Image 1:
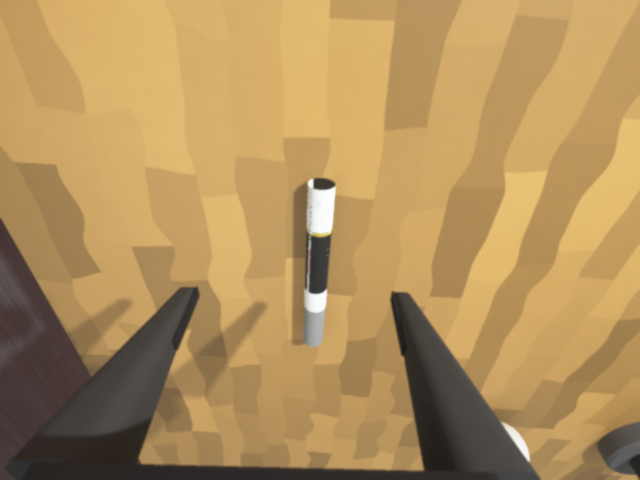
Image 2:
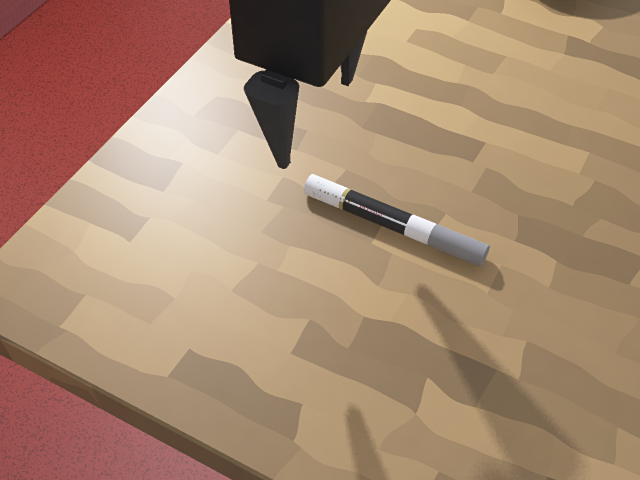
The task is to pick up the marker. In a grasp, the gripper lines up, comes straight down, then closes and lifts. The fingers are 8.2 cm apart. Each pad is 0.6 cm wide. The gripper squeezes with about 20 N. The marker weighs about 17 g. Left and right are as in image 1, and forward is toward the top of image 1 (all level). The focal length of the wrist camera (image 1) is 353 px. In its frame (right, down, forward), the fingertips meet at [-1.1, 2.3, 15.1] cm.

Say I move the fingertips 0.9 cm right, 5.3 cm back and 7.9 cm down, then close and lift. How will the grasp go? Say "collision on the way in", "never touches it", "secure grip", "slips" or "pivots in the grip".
secure grip

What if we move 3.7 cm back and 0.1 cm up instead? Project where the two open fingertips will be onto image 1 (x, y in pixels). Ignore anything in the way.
[213, 347] and [382, 351]

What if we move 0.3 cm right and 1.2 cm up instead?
[198, 311] and [402, 316]
